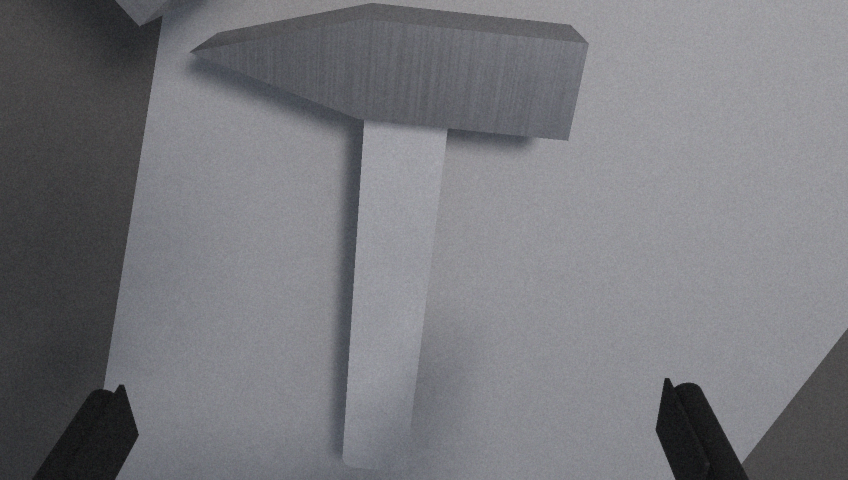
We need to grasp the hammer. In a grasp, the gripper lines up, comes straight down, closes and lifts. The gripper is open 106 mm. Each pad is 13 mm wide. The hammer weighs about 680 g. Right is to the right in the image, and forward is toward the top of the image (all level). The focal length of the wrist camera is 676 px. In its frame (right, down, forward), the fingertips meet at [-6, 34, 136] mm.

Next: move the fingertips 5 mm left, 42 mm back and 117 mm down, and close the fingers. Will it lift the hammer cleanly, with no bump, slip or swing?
No.

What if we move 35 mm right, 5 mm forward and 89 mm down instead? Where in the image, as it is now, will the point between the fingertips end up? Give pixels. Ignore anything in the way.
[520, 200]

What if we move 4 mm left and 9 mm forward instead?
[370, 370]

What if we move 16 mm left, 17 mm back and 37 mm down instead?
[339, 358]

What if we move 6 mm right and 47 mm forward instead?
[424, 194]
